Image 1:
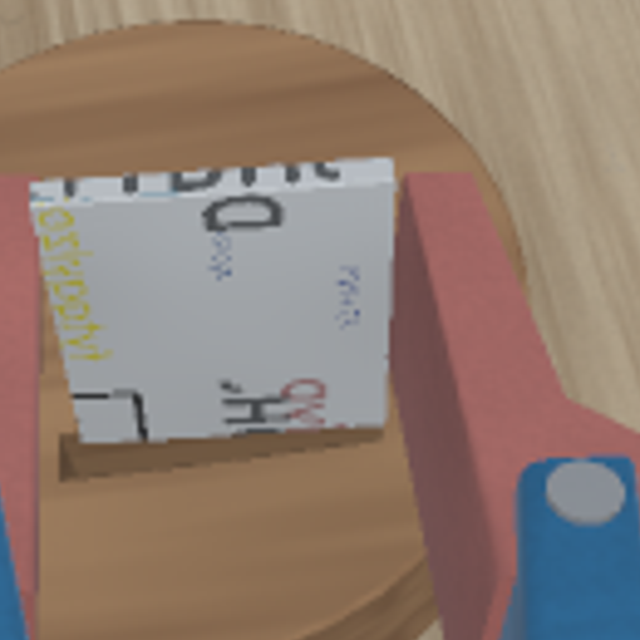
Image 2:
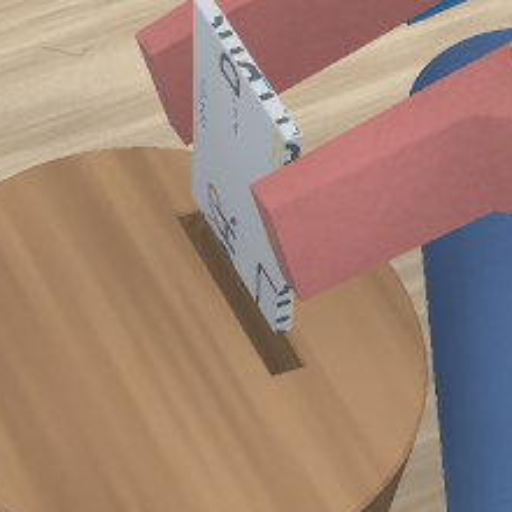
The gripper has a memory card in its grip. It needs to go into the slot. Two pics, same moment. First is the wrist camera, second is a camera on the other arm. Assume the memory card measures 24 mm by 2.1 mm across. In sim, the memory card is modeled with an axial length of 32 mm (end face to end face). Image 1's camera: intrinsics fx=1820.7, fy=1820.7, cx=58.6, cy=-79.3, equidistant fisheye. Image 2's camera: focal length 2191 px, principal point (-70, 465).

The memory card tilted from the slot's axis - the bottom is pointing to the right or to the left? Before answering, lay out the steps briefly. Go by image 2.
Bottom at (240, 262)
30 mm back along its center line: (246, 78)
If it were straight, that would be at (281, 85)
The difference has a component of 35.8 px to the left
At about 9.25 px/mm, that's 35.8 / 9.25 = 3.9 mm
Its rear end leans asin(3.9 / 30) = 7° that way, so its bottom points to the right
So: Right
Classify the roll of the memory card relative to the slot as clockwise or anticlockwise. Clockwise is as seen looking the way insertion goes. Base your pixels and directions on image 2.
Clockwise
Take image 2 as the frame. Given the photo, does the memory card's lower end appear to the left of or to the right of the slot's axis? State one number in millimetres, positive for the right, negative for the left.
-0.5
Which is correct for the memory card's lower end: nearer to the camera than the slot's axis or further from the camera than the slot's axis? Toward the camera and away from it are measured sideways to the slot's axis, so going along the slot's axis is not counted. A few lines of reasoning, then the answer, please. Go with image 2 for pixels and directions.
Image 2: bottom at (240, 262), slot at (239, 288)
Image 1: bottom at (233, 425), slot at (216, 436)
Let g be the gap along the axis, d the offset away from image 2's camera, and s the offset to the right in image 2
s ≈ -0.5 mm
In image 2 it looks 3.1 mm out along the axis: 0.64 g + 0.77 d = 3.1
In image 1 it looks 0.4 mm out along the axis: 0.42 g - 0.67 d - 0.61 s = 0.4
Solving: g = 2.9 mm, d = 1.7 mm
So: Further
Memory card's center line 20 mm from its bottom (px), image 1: (220, 284)
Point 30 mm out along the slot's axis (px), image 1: (160, 258)
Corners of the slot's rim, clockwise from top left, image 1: (57, 432), (373, 390), (380, 437), (59, 478)
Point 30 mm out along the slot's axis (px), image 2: (279, 115)
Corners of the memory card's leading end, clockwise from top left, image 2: (192, 198), (208, 192), (291, 329), (275, 335)
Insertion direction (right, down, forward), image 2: [-0.03, 0.56, 0.83]
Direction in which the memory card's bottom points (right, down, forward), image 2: [0.09, 0.59, 0.80]
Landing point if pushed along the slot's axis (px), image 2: (237, 277)
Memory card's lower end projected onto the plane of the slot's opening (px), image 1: (237, 439)
